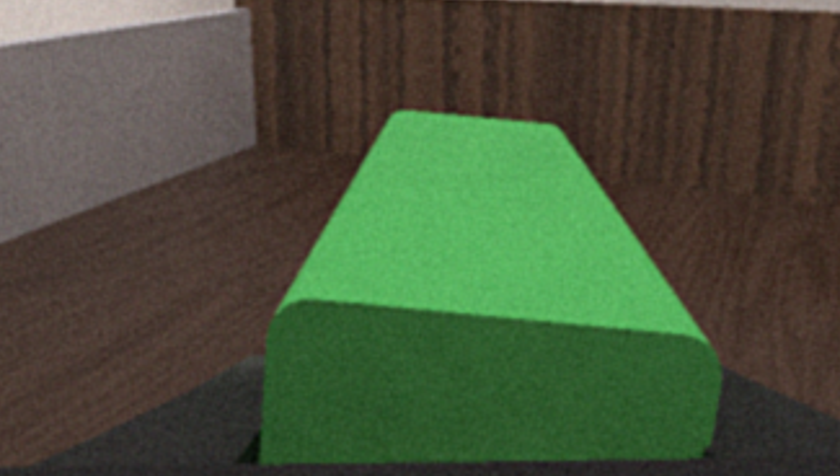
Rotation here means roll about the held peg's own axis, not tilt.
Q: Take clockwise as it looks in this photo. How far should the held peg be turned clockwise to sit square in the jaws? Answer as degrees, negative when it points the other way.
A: -7

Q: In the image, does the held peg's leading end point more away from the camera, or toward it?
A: away
